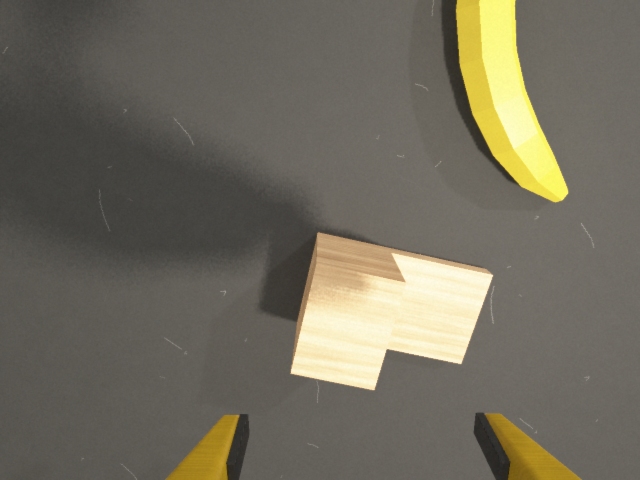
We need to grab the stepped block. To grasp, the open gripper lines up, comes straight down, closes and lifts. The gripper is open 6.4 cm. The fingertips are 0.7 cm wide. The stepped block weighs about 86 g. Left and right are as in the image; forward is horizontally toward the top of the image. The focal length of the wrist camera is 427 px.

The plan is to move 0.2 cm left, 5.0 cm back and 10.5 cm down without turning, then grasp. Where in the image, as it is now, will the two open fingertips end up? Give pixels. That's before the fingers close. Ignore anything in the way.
[281, 368] and [396, 367]

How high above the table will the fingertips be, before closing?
1.7 cm

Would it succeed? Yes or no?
No
